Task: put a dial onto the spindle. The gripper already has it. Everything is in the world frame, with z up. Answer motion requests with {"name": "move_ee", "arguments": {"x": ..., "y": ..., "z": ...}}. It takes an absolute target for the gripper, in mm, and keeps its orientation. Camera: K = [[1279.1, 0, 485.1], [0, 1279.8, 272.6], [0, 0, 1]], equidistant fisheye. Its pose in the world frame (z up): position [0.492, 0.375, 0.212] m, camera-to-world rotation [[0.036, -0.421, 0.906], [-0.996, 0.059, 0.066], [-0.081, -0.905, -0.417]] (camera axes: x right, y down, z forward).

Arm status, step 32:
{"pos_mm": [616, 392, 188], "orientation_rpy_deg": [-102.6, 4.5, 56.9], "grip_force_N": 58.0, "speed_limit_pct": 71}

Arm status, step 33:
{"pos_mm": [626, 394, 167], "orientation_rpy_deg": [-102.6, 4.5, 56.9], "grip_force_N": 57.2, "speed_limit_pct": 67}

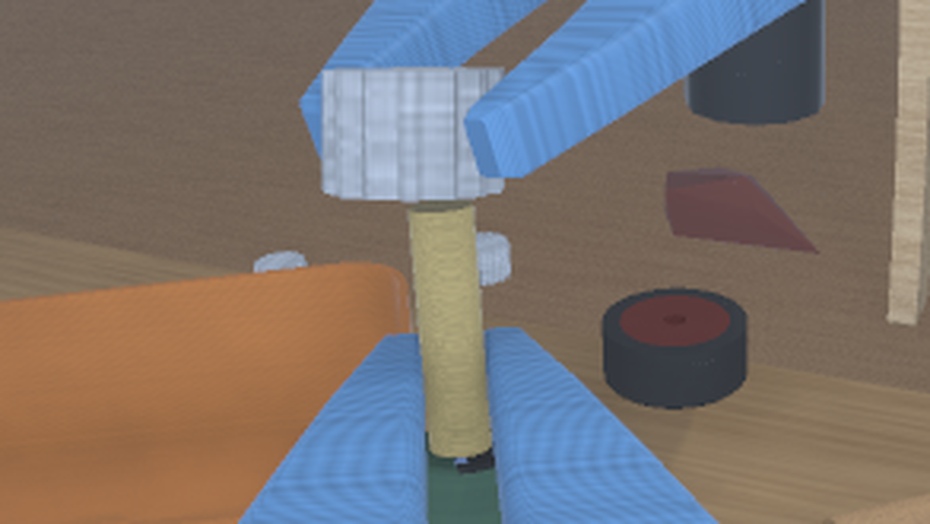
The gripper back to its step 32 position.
{"name": "move_ee", "arguments": {"x": 616, "y": 392, "z": 188}}
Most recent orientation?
[-102.6, 4.5, 56.9]
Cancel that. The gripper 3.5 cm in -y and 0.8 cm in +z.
{"name": "move_ee", "arguments": {"x": 626, "y": 359, "z": 175}}
